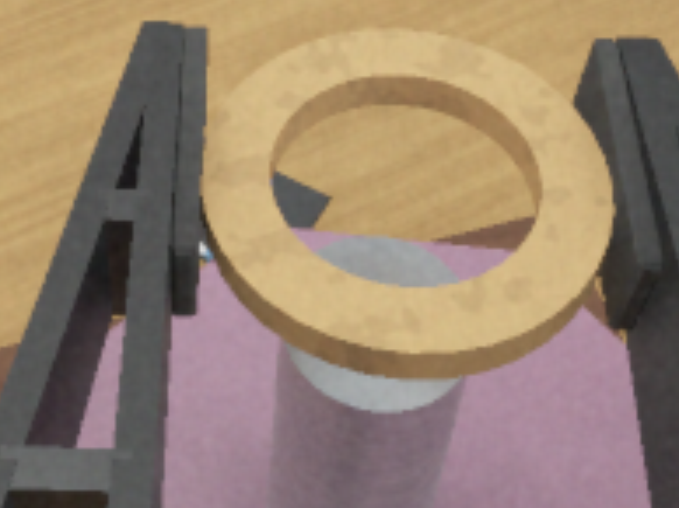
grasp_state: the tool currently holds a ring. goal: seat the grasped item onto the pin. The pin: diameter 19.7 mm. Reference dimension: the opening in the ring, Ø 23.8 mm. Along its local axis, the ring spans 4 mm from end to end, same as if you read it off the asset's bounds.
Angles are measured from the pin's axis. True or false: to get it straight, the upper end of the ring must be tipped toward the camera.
True
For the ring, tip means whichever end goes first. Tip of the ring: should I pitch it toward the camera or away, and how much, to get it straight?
Away, 3°
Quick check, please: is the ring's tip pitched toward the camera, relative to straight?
Yes
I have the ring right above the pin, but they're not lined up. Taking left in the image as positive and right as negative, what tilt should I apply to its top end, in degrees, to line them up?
-2°
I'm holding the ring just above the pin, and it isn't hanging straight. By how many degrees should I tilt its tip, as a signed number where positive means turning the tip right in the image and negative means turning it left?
-2°
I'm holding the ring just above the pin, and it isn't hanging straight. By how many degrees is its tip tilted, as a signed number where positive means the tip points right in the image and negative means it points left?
2°
